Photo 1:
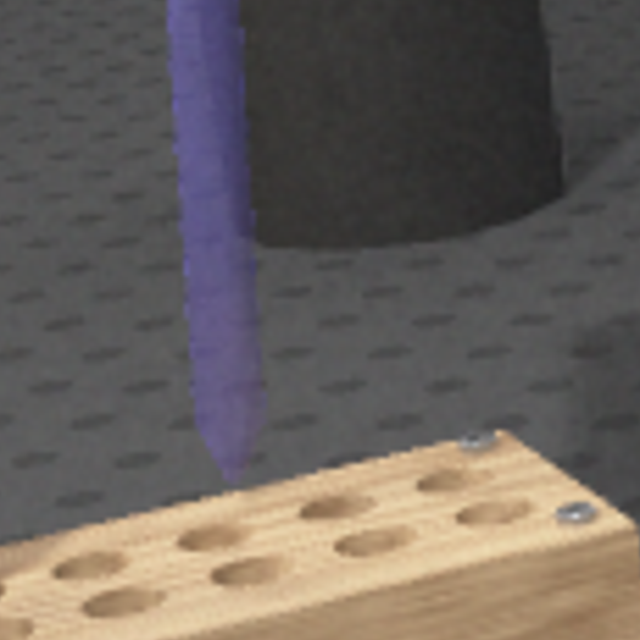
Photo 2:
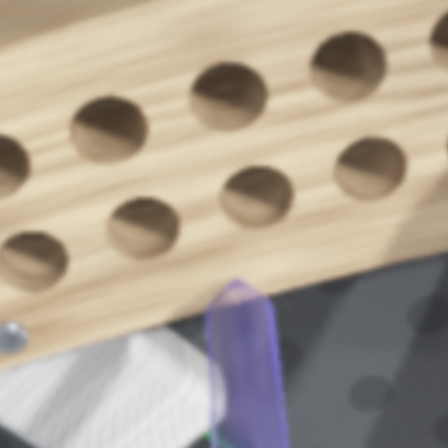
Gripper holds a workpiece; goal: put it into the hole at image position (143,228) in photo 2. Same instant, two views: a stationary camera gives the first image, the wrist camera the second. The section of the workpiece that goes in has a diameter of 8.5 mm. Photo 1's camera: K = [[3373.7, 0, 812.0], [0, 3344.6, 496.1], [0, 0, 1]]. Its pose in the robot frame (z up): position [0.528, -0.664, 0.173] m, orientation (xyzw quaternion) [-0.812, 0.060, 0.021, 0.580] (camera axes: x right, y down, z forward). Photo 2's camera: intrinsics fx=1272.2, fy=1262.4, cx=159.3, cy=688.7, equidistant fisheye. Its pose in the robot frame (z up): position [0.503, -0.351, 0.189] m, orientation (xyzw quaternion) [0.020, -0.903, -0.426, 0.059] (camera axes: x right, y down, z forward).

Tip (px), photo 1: [233, 479]
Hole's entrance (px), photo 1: [337, 508]
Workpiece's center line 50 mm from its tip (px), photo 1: [208, 85]
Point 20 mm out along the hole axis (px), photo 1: [312, 354]
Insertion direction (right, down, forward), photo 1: [0.10, 0.94, 0.33]
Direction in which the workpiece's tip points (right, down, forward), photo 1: [0.00, 0.94, 0.33]
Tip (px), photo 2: [237, 284]
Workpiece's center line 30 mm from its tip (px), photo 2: [247, 419]
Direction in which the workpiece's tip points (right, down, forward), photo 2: [0.01, -0.76, 0.65]
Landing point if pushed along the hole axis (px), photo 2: [233, 271]
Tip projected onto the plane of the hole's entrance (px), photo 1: [238, 504]
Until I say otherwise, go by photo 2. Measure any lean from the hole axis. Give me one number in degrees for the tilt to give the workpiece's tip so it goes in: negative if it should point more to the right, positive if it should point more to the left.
+5°
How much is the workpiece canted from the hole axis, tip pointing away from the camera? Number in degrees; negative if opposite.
2
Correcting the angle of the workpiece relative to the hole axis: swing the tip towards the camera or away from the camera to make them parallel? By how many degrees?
Towards, 2°
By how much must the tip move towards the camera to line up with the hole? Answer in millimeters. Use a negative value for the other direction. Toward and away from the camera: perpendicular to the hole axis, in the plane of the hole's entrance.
9
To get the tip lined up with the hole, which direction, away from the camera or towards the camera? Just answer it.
Towards
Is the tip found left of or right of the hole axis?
Right
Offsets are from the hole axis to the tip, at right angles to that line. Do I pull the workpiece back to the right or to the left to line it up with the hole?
left
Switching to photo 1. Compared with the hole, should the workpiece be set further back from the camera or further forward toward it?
Further forward
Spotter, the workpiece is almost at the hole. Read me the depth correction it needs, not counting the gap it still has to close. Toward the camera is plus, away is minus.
+8 mm
